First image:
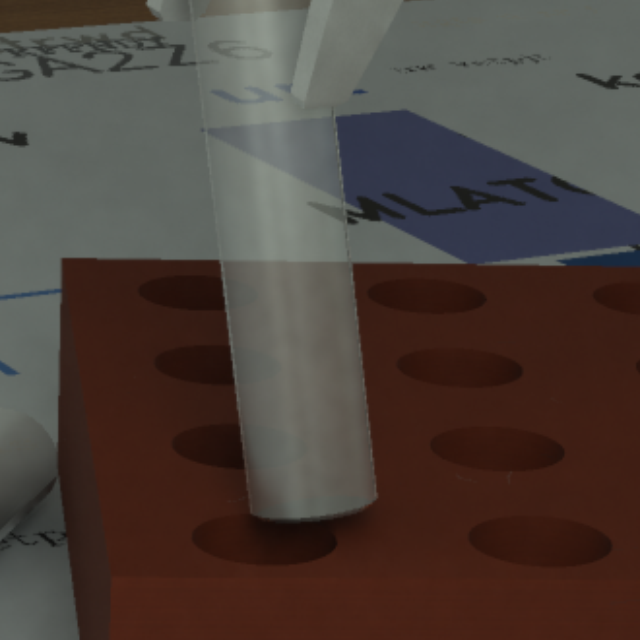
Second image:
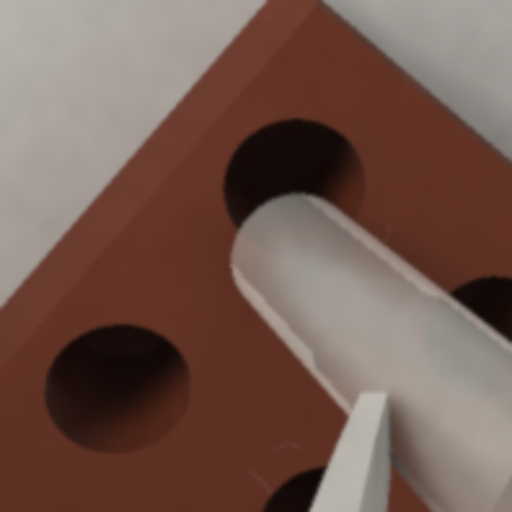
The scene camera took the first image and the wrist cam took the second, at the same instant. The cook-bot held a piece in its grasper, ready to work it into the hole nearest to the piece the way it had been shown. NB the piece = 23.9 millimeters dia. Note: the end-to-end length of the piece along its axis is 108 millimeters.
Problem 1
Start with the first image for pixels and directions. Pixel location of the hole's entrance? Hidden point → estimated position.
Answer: (264, 539)
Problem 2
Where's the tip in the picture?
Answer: (314, 509)
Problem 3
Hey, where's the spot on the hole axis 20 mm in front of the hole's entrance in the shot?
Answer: (269, 436)
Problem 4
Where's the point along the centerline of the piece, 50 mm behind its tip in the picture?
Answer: (283, 242)
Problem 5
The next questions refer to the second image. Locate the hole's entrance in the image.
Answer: (295, 187)
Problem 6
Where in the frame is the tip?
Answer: (291, 253)
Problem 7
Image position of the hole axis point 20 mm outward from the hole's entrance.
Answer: (306, 217)
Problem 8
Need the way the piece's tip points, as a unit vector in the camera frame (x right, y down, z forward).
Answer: [-0.46, -0.24, 0.86]
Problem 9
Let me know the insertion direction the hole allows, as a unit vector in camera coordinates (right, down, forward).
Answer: [-0.26, -0.25, 0.93]
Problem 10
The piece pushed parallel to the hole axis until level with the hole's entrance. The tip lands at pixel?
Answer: (290, 247)
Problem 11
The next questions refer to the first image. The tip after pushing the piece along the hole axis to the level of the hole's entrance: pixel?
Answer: (313, 525)
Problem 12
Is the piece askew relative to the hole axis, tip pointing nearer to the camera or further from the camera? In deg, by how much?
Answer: nearer, 8 degrees
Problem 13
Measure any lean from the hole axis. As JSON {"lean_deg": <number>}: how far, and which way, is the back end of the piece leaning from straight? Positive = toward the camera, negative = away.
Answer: {"lean_deg": -8}
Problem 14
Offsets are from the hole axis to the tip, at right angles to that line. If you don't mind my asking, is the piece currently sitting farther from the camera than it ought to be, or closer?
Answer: farther
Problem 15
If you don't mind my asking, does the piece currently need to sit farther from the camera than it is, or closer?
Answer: closer
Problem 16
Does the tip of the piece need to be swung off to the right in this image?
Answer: No.
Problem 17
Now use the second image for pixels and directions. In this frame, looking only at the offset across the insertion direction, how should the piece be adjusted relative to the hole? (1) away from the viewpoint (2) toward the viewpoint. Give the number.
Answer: 2
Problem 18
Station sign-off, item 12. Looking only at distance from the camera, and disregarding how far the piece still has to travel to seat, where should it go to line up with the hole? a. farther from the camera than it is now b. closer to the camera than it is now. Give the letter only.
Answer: b
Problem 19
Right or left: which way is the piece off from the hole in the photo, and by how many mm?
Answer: Left, 4.6 mm
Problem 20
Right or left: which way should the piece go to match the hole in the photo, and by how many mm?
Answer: Right, 4.6 mm
